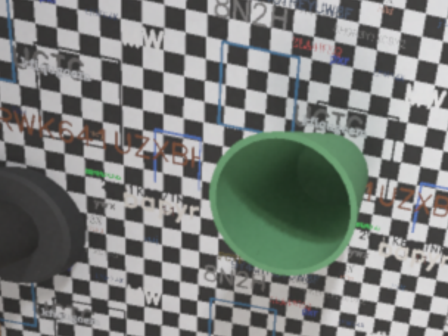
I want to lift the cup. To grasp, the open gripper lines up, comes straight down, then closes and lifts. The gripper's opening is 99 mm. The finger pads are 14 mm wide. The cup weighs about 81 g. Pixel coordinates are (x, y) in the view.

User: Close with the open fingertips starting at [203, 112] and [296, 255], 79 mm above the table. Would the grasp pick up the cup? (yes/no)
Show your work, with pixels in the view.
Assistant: Way in: a finger hits the cup at [291, 269].
Answer: no
